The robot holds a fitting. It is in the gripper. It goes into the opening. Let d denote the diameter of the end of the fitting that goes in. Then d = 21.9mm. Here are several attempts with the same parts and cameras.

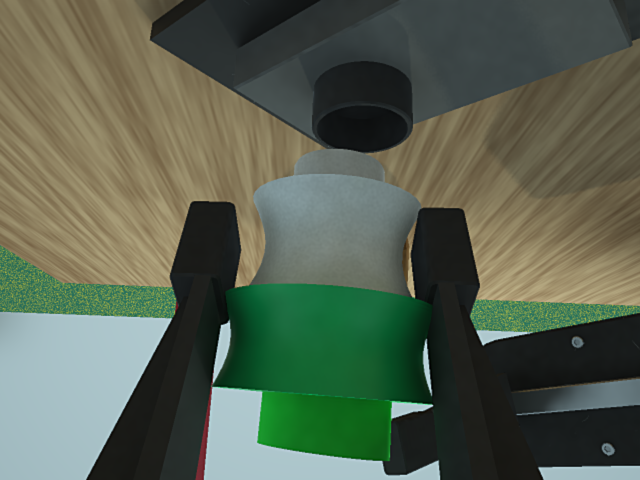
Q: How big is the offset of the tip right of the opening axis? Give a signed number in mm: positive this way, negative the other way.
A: -5.3
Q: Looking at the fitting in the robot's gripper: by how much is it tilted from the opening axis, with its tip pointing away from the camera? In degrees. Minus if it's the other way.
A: -2.5
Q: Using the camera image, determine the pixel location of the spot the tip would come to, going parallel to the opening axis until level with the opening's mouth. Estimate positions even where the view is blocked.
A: (340, 128)
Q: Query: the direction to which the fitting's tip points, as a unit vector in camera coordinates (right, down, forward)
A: [0.08, -0.96, 0.28]

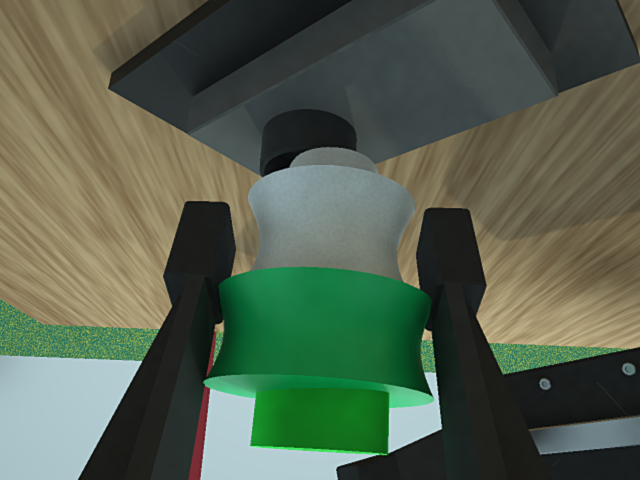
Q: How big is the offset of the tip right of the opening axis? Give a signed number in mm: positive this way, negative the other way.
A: 6.5
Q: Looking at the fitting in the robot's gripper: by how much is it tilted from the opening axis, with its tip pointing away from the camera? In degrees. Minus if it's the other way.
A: -0.8
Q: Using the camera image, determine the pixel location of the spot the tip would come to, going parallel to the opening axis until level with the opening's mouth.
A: (334, 161)
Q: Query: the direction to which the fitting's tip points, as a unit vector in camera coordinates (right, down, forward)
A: [0.07, -0.92, 0.38]
